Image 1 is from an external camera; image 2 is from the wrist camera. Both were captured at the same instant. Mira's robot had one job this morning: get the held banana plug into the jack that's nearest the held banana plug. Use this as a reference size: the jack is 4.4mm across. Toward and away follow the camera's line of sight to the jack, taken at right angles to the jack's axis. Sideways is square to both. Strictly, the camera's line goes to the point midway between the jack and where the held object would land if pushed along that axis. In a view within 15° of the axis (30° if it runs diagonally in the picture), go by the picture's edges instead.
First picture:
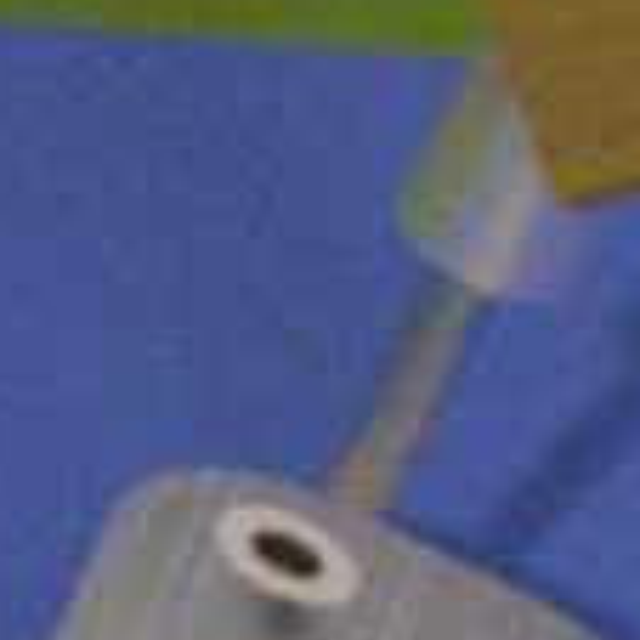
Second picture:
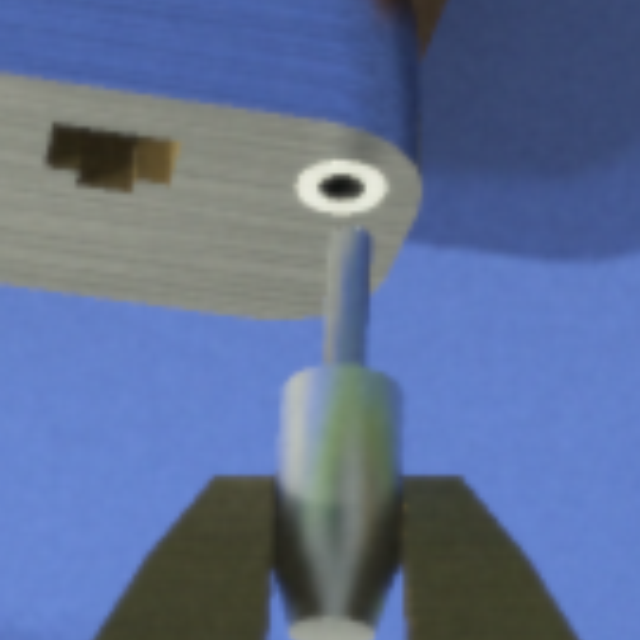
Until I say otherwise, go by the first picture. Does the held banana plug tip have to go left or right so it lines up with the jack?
Left
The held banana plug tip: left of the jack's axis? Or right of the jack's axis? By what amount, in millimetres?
Right, 1.5 mm
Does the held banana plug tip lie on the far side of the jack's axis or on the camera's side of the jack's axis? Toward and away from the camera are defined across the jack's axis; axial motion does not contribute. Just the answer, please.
Far side
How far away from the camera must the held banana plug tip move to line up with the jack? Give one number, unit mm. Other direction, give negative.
-1.3
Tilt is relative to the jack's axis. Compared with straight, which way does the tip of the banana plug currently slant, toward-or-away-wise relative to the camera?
Away from the camera
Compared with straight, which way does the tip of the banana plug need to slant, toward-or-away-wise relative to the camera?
Toward the camera
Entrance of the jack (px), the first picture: (286,555)
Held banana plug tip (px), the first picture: (348,500)
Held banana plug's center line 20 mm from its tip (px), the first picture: (506,209)
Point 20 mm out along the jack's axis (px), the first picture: (447,262)
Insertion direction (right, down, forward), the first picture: [-0.31, 0.72, 0.62]
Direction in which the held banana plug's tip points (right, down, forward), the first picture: [-0.29, 0.70, 0.65]
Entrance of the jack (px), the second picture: (341,187)
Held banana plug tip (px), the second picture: (350,233)
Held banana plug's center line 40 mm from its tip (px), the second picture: (332,620)
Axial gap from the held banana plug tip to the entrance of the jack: 4.0 mm
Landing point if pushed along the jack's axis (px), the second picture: (350,198)
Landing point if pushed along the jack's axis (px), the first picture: (317,557)
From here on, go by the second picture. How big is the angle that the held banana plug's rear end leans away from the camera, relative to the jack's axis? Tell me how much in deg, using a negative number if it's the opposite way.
-1
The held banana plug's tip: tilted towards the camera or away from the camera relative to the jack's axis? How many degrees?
Away, 1°
